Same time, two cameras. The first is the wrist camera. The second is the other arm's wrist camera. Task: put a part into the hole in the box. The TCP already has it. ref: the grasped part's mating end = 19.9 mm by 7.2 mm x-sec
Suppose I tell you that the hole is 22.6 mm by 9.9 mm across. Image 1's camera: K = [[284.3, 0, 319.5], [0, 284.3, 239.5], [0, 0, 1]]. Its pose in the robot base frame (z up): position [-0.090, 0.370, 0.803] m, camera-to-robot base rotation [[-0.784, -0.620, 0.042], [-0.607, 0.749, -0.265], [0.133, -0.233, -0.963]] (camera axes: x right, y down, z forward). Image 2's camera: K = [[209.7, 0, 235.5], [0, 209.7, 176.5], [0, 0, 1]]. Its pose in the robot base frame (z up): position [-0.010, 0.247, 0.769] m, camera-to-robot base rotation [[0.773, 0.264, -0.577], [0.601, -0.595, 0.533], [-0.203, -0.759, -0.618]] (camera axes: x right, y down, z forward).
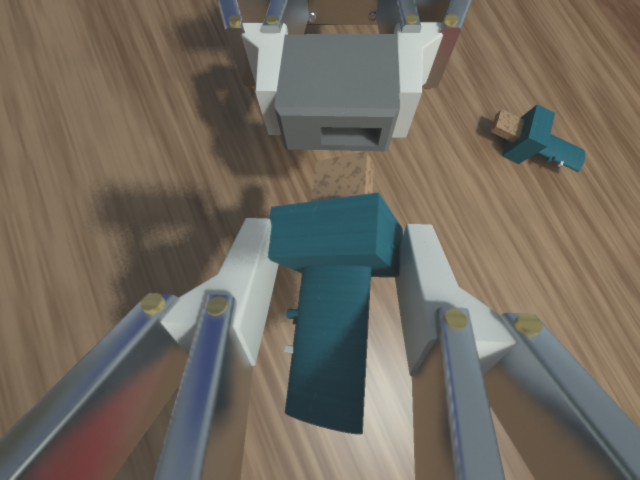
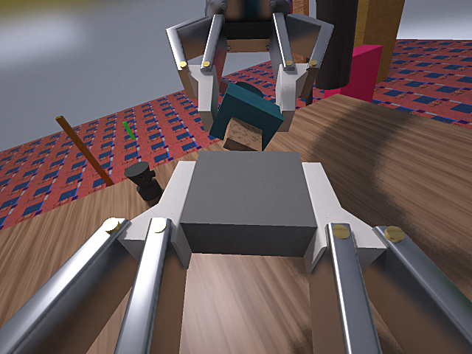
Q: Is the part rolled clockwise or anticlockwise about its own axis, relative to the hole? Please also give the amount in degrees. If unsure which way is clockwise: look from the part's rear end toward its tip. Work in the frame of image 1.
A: 25° anticlockwise
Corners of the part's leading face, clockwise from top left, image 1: (317, 161), (366, 150), (372, 161), (325, 170)
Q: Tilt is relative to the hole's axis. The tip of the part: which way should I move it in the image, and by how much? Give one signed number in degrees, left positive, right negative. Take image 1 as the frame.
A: 3°
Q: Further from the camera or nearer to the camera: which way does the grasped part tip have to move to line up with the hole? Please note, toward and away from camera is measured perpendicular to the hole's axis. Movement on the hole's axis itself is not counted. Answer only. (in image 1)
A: Further
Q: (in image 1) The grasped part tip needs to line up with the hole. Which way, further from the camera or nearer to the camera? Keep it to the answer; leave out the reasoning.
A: Further
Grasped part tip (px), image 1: (344, 161)
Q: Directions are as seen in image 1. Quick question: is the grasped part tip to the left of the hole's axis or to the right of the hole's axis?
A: Left
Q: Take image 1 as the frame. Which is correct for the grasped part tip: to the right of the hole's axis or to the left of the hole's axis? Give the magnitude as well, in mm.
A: 1.8 mm left
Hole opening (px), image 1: (350, 136)
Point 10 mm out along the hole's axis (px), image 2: (237, 155)
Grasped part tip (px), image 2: (241, 149)
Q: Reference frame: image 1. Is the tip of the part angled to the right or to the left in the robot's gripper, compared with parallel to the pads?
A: Right
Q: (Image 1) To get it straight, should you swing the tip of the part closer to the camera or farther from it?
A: farther
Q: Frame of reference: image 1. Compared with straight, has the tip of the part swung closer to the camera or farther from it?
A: closer
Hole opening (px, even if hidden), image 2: (237, 168)
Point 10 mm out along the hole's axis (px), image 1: (349, 158)
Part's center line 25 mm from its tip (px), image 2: (244, 125)
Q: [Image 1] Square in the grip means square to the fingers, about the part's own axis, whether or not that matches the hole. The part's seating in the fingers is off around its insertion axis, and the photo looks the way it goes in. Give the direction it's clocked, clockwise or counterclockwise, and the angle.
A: counterclockwise, 26°
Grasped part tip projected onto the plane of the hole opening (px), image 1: (345, 133)
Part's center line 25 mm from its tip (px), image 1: (338, 225)
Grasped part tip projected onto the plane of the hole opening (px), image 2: (240, 165)
